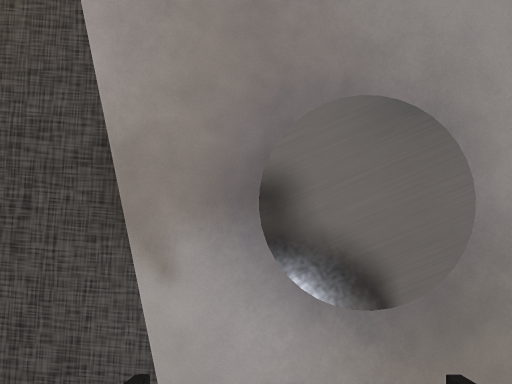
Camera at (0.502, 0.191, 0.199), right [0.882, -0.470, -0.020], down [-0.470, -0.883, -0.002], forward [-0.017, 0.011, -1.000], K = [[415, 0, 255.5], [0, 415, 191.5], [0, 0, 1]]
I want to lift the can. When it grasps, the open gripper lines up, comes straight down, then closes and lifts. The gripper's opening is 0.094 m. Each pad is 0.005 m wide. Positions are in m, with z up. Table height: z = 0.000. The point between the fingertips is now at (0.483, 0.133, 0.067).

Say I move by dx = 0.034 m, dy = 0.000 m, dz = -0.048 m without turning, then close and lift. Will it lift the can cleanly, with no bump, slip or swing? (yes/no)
no

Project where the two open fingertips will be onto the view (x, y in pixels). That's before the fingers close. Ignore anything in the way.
(248, 294) and (466, 294)

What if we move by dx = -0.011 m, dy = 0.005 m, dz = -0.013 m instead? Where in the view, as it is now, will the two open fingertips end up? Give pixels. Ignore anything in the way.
(126, 366) and (394, 366)

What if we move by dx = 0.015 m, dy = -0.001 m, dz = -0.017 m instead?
(201, 342) and (464, 342)

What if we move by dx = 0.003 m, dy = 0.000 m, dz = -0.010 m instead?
(164, 364) and (439, 364)
